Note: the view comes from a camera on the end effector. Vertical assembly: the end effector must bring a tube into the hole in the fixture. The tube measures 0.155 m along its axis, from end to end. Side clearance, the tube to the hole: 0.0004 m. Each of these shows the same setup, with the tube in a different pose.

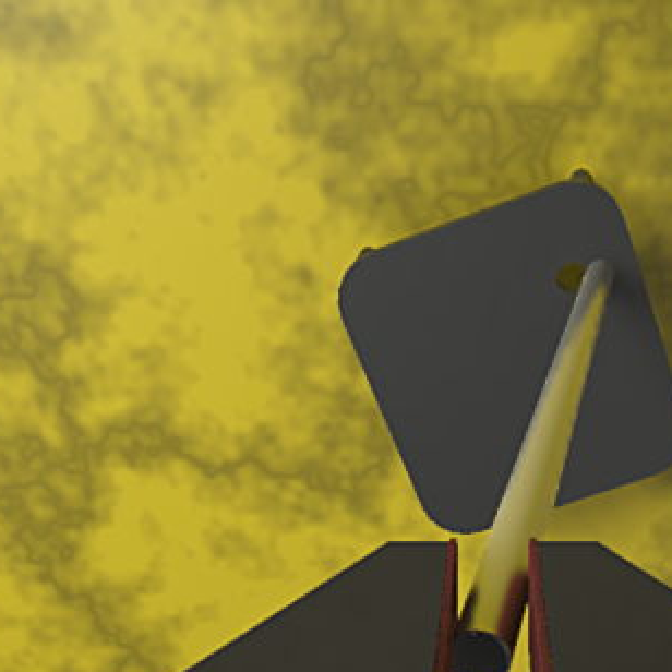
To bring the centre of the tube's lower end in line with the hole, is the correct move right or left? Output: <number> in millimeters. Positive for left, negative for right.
5.9
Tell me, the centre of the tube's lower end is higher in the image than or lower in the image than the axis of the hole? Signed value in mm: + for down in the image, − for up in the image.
-1.0
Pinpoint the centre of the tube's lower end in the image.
[600, 273]
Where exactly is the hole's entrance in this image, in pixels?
[572, 277]
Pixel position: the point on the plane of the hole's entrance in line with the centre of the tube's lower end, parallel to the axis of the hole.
[599, 273]

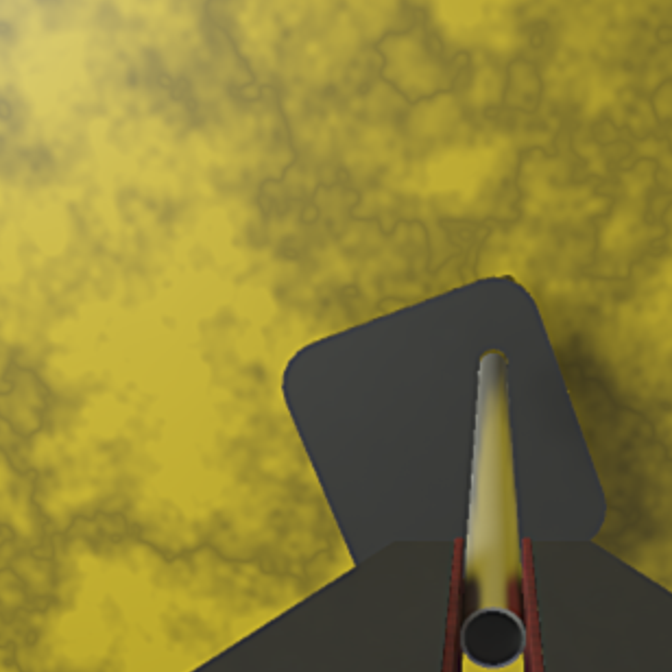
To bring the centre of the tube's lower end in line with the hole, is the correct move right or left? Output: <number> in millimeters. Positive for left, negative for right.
-0.1
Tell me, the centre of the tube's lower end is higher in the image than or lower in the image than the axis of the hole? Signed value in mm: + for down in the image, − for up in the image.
-2.2
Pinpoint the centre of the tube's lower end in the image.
[493, 366]
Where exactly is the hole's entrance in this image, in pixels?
[493, 363]
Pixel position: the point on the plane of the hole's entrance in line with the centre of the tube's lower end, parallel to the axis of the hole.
[493, 354]

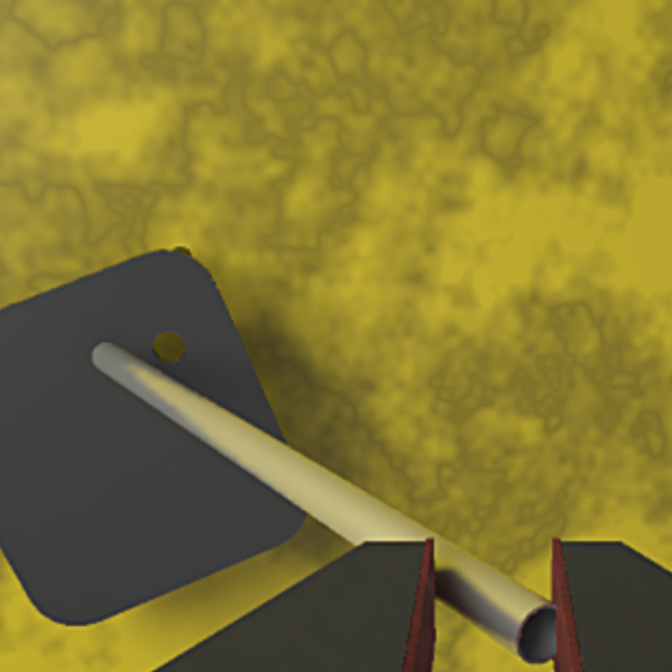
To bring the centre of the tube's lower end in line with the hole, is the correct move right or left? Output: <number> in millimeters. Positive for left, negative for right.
-11.9
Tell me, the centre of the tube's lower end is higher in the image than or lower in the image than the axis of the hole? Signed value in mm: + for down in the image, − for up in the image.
0.1
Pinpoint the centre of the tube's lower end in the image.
[107, 357]
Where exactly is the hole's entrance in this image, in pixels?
[169, 347]
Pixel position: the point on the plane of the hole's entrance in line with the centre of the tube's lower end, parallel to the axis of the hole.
[109, 350]

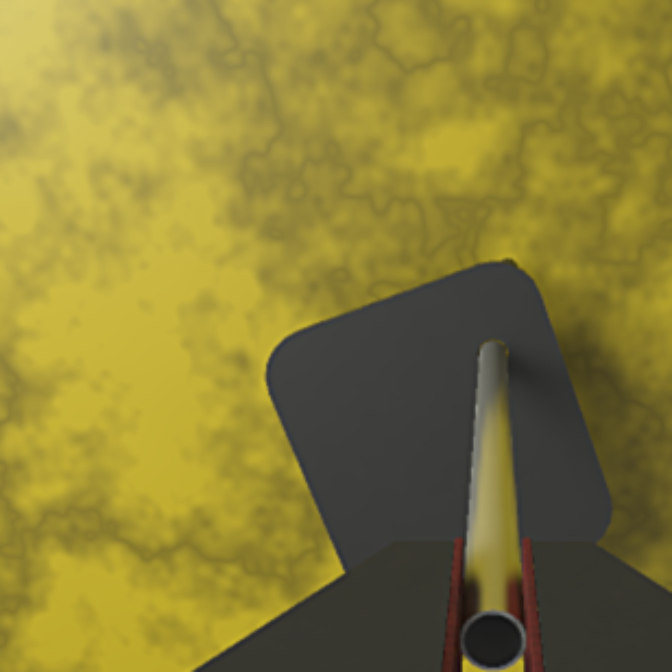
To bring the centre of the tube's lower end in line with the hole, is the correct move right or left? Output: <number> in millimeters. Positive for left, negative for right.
0.0
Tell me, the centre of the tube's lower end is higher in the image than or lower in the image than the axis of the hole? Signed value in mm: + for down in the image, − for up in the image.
0.0
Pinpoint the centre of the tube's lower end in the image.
[493, 354]
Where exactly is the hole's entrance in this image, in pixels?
[493, 354]
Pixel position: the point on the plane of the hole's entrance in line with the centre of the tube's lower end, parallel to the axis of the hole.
[493, 354]

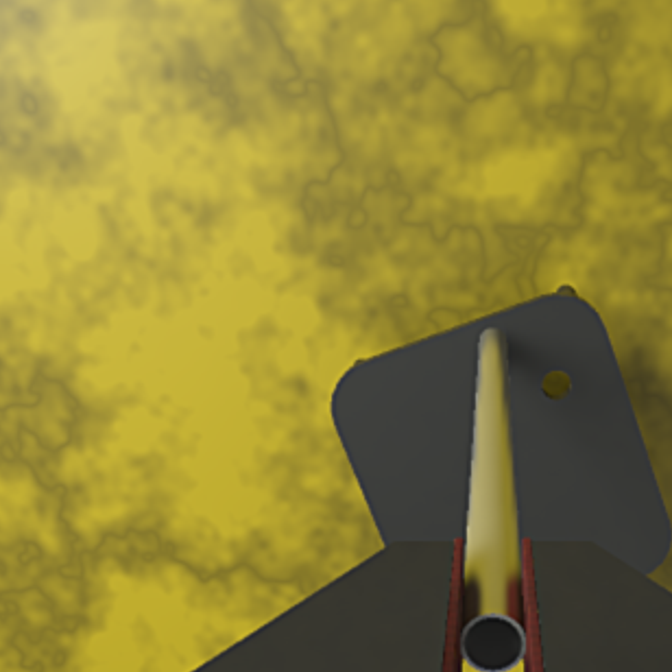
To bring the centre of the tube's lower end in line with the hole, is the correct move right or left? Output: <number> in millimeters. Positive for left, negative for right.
-14.2
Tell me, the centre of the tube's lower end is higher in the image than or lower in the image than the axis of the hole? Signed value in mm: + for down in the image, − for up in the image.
-9.9
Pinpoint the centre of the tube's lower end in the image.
[493, 341]
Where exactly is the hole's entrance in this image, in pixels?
[556, 385]
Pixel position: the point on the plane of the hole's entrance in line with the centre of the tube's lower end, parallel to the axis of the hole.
[493, 341]

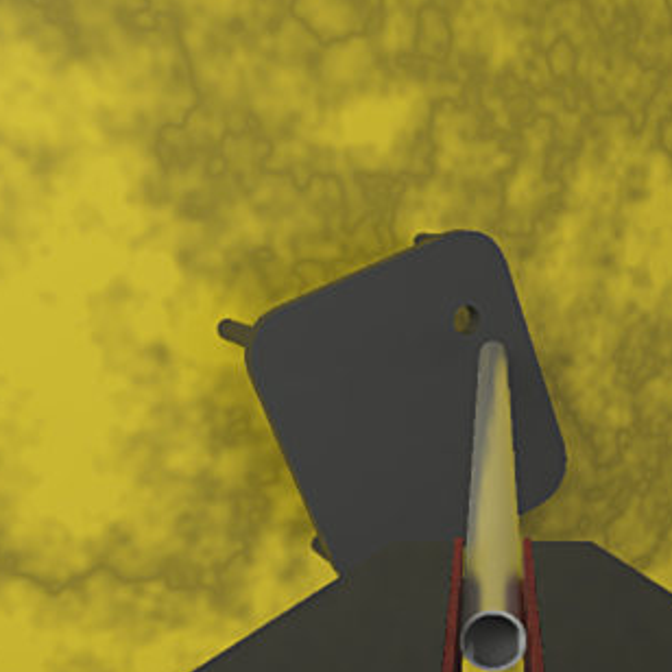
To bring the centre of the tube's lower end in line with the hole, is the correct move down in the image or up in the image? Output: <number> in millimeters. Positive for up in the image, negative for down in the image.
6.2
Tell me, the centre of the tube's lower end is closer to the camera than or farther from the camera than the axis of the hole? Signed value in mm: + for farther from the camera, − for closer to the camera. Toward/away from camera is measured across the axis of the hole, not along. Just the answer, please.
2.2
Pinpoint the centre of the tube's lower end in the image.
[493, 354]
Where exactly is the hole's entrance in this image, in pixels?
[466, 320]
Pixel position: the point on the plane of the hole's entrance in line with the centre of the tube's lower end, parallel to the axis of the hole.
[469, 348]

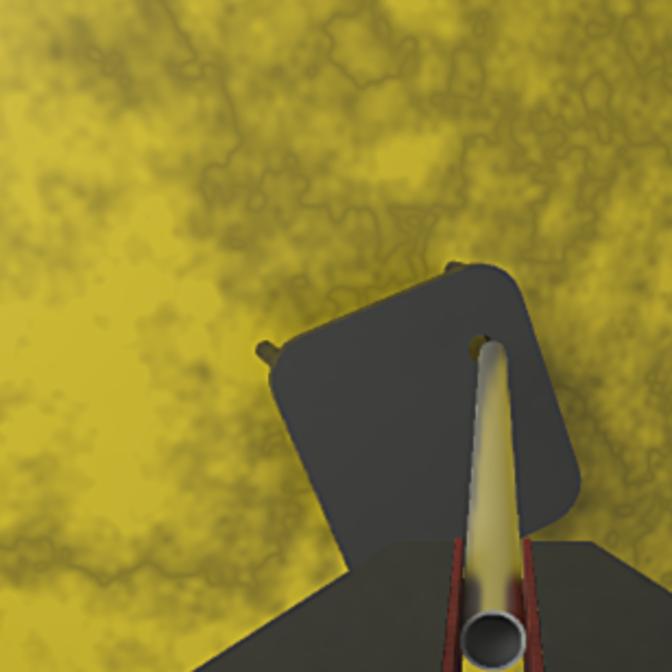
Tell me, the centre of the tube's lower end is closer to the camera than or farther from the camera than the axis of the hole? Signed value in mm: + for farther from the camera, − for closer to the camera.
-6.2
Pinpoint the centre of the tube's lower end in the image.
[493, 354]
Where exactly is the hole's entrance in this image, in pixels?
[481, 348]
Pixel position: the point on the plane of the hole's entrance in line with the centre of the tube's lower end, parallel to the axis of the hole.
[458, 340]

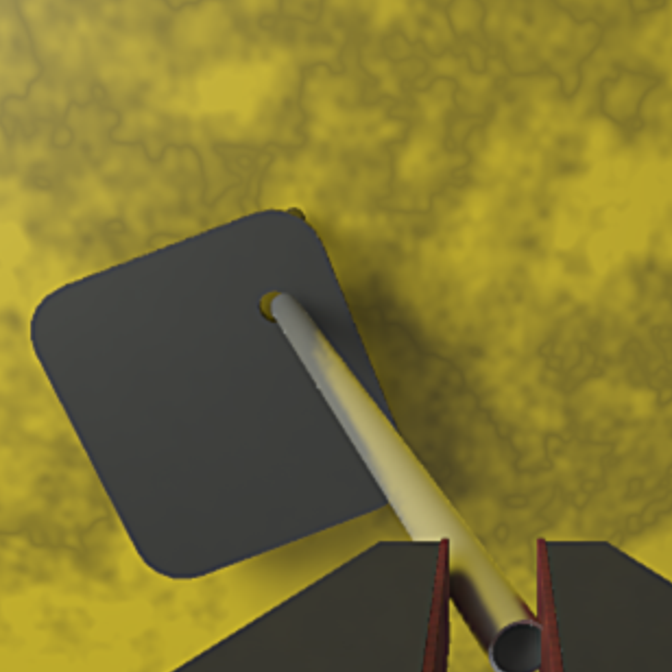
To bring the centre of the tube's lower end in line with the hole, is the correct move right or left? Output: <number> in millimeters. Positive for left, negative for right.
2.2
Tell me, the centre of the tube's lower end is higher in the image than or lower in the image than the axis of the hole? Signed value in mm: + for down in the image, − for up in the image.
0.0
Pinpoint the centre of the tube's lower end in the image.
[285, 307]
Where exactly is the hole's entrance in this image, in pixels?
[274, 307]
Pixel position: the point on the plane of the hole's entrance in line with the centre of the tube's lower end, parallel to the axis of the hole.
[285, 307]
